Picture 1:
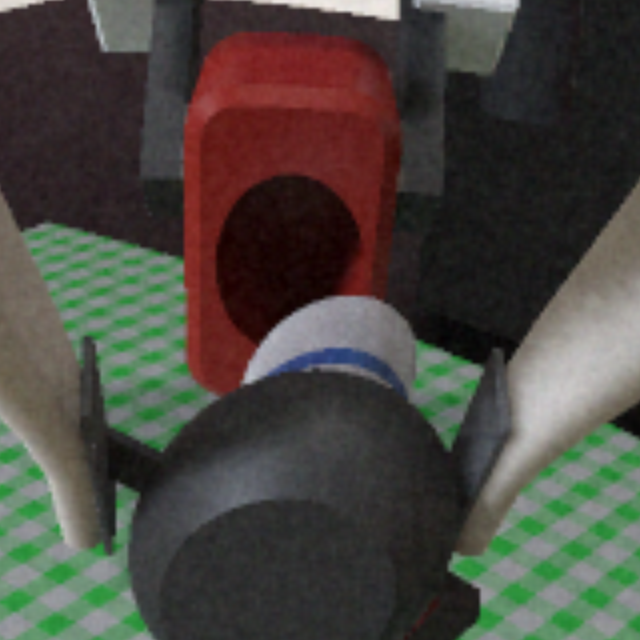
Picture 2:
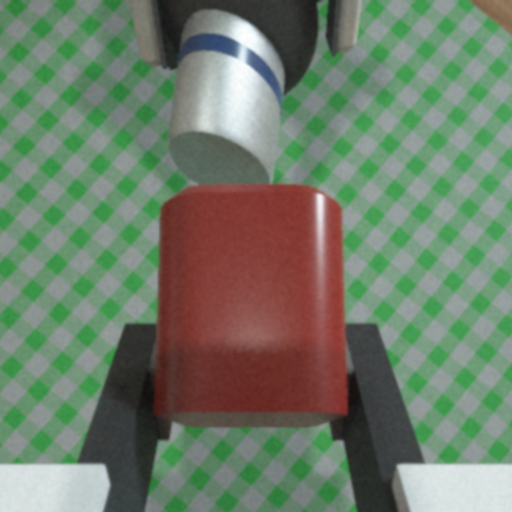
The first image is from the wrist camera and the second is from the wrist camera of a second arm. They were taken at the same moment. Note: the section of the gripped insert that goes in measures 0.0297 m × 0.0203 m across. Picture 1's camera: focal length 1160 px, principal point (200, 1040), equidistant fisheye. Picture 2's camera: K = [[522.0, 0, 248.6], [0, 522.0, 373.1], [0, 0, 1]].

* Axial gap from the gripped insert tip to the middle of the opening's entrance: 21 mm
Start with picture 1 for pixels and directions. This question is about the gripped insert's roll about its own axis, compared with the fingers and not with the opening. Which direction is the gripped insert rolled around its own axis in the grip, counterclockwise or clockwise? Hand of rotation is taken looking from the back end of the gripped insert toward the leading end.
Clockwise
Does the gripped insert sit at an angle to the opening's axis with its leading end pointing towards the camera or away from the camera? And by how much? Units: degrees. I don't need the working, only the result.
1 degree away
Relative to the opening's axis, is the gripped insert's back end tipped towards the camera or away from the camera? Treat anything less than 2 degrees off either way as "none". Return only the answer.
none
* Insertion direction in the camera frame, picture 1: [0.08, -0.89, 0.44]
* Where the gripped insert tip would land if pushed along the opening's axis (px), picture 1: (327, 309)
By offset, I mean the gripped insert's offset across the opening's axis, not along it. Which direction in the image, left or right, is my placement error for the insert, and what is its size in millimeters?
Right, 6 mm
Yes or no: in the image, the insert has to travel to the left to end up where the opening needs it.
Yes
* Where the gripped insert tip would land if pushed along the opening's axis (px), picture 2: (220, 260)
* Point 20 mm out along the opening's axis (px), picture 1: (285, 330)
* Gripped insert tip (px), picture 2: (221, 169)
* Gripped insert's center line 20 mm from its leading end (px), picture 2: (232, 84)
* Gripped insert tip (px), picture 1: (327, 378)
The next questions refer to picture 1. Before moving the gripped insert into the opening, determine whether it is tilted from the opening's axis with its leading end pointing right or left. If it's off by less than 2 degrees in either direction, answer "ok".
Right
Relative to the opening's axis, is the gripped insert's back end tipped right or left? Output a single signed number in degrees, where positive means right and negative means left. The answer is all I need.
-6
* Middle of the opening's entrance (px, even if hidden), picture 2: (248, 248)
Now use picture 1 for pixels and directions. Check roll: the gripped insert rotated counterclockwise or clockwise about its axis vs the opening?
Clockwise
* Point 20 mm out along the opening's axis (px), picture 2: (248, 154)
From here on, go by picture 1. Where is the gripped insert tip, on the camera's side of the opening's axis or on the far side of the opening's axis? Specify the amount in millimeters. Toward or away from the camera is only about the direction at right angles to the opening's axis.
7 mm to the far side
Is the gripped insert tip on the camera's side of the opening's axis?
No
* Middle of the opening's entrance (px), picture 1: (289, 267)
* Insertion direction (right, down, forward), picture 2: [0.00, 0.99, -0.14]
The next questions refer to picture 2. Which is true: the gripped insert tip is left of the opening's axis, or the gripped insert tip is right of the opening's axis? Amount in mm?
6 mm left
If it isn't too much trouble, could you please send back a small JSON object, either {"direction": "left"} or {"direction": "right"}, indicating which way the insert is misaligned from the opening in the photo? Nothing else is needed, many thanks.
{"direction": "left"}
